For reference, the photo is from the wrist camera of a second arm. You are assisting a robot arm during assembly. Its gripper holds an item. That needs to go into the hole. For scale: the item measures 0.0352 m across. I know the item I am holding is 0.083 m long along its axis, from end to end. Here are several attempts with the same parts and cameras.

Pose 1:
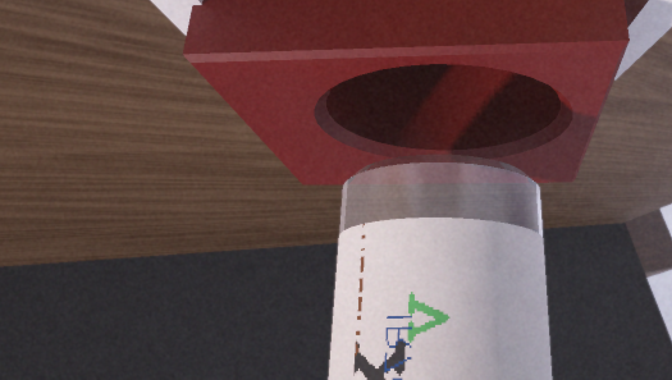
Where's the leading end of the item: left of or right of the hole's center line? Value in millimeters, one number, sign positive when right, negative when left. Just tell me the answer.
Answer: -0.3
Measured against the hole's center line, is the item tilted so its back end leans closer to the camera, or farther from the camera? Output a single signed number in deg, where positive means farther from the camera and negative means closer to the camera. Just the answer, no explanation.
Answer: 0.1
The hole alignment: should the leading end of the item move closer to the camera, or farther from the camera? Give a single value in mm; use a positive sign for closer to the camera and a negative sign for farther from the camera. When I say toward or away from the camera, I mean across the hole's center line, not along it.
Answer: 2.5

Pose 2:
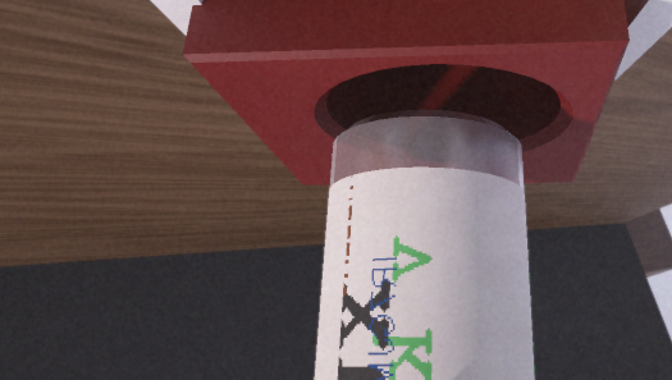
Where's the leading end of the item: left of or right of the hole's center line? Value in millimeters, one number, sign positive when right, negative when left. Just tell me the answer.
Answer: -2.8
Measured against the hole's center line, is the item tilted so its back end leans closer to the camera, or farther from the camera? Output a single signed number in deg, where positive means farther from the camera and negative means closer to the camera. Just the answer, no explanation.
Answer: 0.4
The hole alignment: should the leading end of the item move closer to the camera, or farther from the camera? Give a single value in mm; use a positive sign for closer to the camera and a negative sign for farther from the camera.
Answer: 3.8

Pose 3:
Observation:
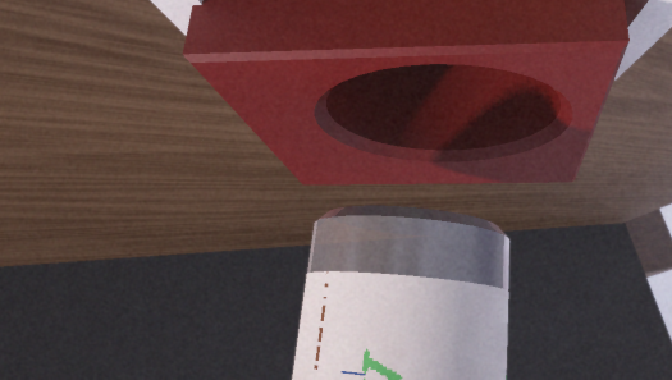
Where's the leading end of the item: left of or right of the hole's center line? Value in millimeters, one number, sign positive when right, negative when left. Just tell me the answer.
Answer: -5.2
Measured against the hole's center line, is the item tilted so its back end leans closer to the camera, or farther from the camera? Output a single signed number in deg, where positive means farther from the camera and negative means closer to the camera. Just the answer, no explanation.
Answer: 3.9
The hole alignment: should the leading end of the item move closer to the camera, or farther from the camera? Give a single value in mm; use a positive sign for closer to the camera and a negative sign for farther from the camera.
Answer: 6.1

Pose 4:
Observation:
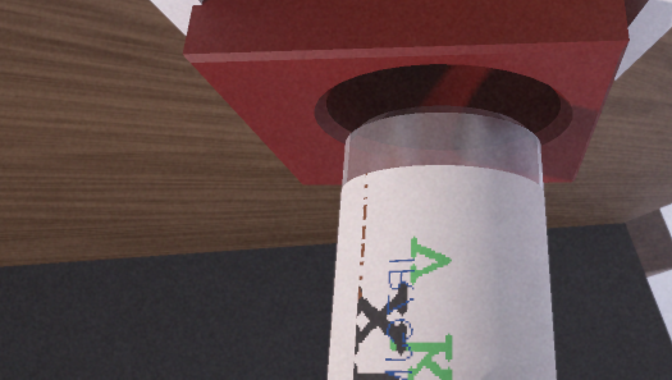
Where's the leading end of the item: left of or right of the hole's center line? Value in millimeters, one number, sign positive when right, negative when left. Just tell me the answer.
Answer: 0.0
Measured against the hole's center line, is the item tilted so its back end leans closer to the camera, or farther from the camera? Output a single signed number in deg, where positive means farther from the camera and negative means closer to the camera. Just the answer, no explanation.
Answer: 0.0
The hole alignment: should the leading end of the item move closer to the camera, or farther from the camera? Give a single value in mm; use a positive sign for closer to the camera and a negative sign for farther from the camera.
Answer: 0.0

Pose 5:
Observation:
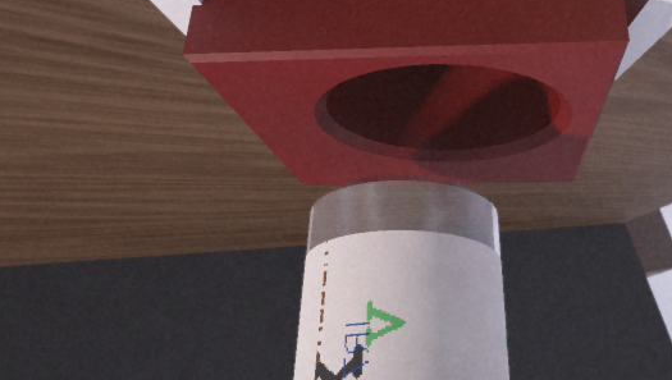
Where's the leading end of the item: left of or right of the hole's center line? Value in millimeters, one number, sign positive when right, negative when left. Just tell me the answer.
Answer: -6.9
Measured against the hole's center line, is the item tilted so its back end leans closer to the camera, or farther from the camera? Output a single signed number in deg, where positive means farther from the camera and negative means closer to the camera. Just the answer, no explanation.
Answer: -7.6
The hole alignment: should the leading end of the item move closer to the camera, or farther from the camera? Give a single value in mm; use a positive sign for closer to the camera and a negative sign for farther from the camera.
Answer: 10.7

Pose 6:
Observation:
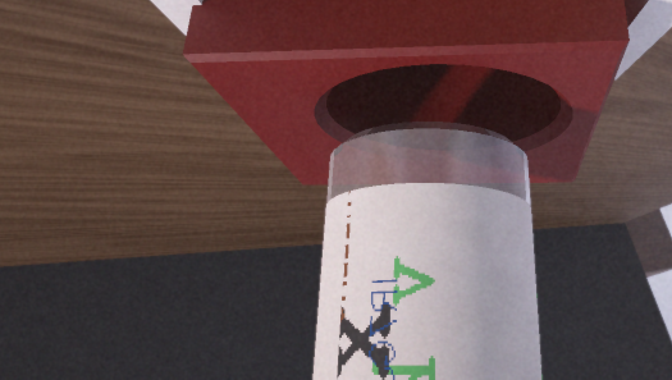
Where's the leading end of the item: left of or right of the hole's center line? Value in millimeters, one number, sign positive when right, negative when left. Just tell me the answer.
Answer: -2.5
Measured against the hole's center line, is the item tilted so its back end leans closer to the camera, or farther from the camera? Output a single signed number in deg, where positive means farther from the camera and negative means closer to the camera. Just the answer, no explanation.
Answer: 0.1
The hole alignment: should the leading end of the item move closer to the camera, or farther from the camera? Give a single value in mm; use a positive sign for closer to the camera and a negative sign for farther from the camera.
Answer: -0.3

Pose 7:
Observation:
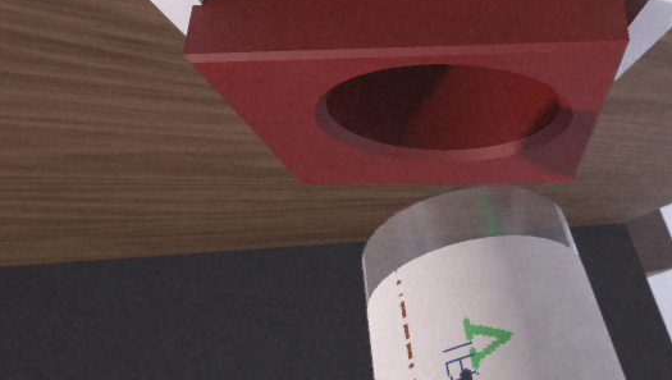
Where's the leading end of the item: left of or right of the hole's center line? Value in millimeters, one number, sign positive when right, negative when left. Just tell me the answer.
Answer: 3.5
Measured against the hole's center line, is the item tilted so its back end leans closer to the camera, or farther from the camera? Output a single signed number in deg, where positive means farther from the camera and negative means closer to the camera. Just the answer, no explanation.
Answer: -18.7
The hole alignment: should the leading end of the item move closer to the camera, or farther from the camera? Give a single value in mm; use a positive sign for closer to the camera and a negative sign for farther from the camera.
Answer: 1.5

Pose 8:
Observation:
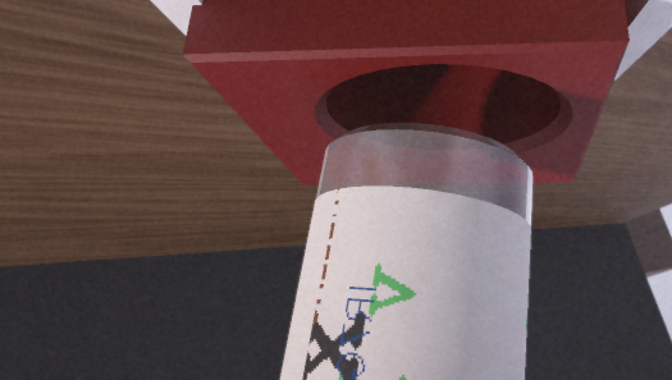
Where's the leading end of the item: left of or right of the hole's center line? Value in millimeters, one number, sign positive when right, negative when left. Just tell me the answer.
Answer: -2.3
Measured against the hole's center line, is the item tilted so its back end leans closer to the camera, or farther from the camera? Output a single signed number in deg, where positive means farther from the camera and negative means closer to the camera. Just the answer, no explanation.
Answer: -0.7
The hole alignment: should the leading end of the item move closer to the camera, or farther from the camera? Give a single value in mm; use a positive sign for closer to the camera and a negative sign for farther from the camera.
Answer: -5.8
